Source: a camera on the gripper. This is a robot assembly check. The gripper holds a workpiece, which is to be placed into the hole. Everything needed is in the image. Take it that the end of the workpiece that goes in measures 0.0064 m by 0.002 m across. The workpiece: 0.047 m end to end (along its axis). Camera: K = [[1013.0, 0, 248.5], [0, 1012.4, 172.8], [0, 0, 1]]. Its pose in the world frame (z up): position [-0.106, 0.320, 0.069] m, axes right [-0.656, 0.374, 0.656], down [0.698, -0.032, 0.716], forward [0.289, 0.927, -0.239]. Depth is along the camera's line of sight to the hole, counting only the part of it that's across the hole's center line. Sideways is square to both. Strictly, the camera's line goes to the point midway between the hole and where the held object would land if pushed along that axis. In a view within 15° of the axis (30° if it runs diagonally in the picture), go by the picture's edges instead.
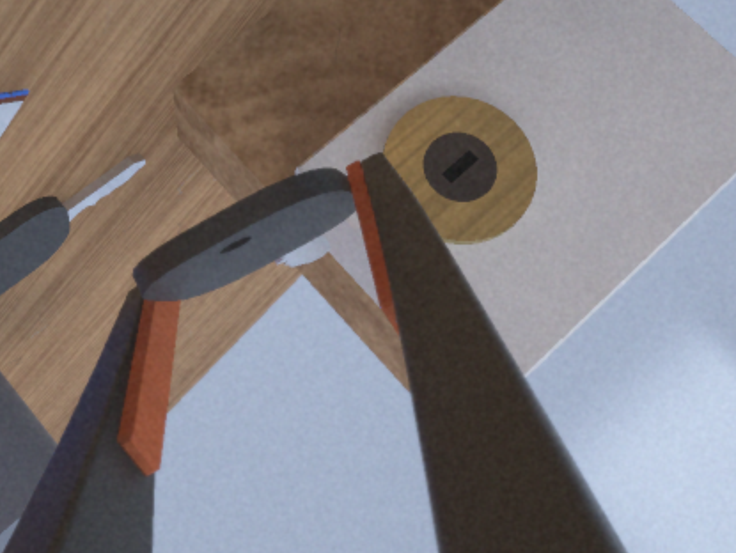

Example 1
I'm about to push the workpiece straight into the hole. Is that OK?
No. Tilt the workpiece's tail end 10 degrees right and 19 degrees to the far side, pivoting on its tip. Turn it 16 degrees counterclockwise, as seen from its tail end. Move the workpiece 14.2 mm right and 26.8 mm to the far side. Then guide it straight in.
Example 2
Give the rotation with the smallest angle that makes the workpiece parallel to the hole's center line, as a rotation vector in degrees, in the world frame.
[-3, 2, -22]
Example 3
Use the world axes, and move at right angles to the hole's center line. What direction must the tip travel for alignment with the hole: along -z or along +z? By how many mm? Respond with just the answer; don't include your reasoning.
3.8 mm +z
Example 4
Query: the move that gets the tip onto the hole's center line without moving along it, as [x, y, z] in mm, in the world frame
[-25.6, 15.8, 3.8]
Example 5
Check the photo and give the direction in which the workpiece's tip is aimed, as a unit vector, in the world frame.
[0.17, 0.98, 0.06]
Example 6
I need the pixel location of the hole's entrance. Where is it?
(460, 166)
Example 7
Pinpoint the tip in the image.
(314, 253)
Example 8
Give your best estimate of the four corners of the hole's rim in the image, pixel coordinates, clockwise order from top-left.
(441, 174), (469, 149), (478, 159), (450, 183)
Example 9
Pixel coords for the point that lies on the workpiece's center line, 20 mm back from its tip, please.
(280, 245)
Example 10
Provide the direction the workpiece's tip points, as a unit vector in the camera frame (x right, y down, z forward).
[0.29, 0.13, 0.95]
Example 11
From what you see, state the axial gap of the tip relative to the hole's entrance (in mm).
6.9
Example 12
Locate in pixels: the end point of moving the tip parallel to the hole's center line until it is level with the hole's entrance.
(310, 264)
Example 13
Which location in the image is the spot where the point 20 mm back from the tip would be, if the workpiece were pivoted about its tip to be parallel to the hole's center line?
(327, 214)
